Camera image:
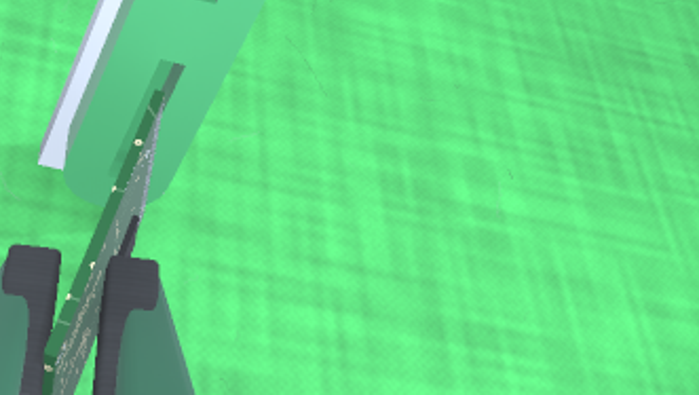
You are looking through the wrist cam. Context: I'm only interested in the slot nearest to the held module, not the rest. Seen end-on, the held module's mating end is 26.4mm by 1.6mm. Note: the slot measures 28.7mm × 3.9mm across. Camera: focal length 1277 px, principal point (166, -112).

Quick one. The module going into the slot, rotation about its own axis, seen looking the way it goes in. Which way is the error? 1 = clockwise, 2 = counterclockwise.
2

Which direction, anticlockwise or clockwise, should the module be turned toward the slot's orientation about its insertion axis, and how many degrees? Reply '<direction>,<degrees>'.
clockwise,11

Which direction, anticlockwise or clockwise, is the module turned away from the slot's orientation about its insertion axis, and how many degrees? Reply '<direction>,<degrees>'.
anticlockwise,11

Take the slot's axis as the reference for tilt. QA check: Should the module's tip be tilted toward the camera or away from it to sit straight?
The tip should be tilted 4° toward the camera.

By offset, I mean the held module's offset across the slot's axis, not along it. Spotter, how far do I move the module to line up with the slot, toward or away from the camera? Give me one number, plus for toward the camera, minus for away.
-2.2 mm

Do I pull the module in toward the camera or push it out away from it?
Push it out away from the camera, 2.2 mm.

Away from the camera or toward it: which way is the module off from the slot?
toward

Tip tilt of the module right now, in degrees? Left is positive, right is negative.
-14°

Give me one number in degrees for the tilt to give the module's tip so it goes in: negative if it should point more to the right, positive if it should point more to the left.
+14°

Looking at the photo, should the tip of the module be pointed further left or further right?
It should be pointed further left.

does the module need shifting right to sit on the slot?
no

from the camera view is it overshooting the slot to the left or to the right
to the right
